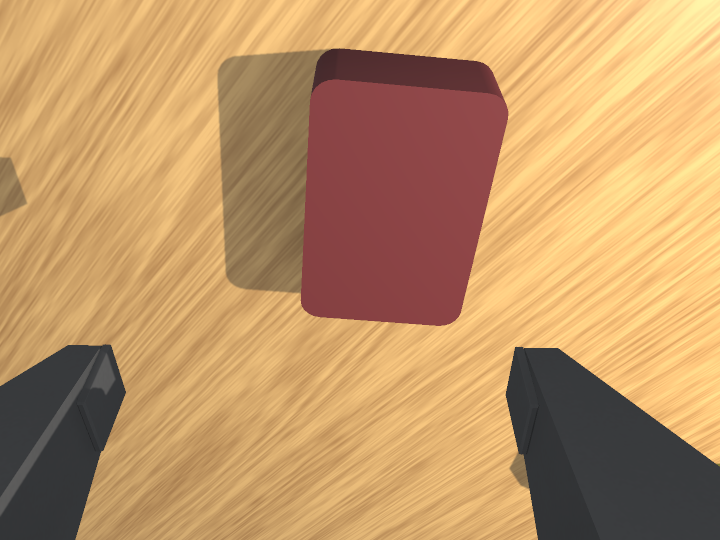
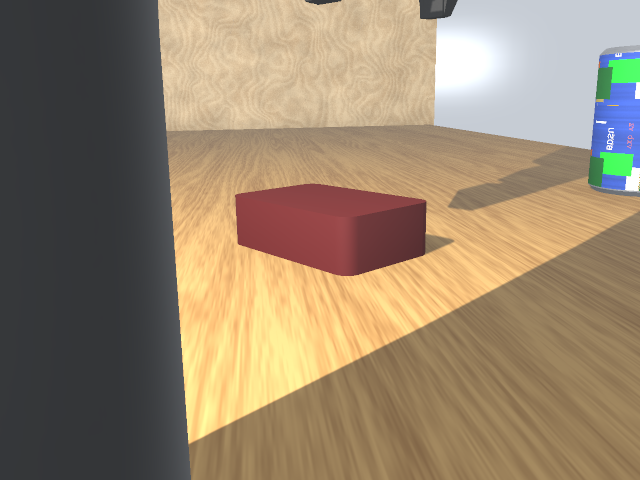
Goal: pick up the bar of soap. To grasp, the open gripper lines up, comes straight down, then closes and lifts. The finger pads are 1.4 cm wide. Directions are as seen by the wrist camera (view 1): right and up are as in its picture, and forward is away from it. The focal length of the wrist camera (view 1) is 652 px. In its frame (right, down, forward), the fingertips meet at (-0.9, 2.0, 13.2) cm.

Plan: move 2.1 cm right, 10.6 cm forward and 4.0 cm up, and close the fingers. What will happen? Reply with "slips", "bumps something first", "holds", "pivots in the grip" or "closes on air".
holds

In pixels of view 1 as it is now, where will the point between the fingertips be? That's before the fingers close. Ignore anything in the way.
(390, 215)

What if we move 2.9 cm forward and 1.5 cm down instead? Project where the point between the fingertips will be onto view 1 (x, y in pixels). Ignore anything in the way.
(322, 414)

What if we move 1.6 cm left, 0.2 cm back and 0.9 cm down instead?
(233, 414)

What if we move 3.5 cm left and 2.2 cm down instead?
(141, 475)

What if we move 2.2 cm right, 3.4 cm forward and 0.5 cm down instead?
(411, 370)

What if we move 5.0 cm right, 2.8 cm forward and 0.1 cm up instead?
(528, 346)

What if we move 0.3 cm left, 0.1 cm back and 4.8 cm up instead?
(299, 130)

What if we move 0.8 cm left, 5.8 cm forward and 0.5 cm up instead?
(301, 322)
